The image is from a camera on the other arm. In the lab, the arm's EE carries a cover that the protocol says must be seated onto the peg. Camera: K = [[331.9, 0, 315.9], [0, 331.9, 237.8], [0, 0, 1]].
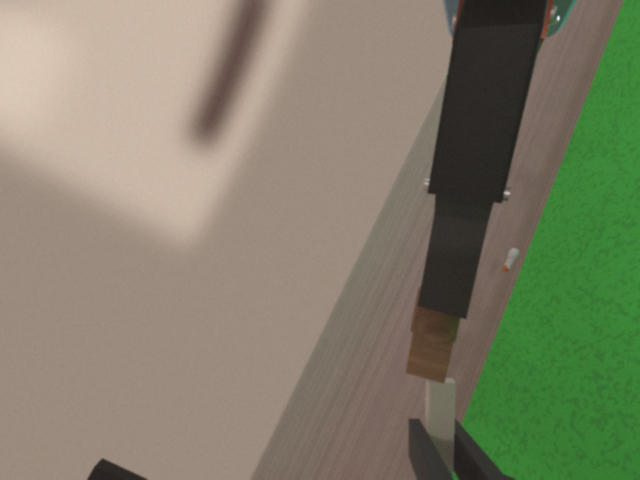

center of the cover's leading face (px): (424, 373)
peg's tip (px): (440, 380)
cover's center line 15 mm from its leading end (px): (430, 343)
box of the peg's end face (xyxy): [425, 377, 456, 383]
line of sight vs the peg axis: 65°
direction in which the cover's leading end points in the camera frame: [-0.11, 0.97, 0.21]
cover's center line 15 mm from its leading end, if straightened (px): (425, 341)
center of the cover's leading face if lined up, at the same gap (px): (440, 373)
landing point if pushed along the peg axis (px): (424, 379)

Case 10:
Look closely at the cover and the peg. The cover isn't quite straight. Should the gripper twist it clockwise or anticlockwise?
anticlockwise

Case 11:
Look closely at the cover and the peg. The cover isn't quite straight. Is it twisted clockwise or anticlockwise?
clockwise

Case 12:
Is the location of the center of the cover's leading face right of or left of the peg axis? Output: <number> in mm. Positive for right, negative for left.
-7.0

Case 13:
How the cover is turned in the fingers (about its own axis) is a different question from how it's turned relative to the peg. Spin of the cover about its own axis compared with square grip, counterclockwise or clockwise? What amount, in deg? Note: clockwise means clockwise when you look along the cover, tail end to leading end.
8° counterclockwise

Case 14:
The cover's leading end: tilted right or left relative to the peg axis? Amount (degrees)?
9° left

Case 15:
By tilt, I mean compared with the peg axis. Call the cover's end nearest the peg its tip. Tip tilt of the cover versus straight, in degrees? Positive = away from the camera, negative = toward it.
+6°

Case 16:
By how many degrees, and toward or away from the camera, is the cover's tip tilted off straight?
6 degrees, away from the camera.
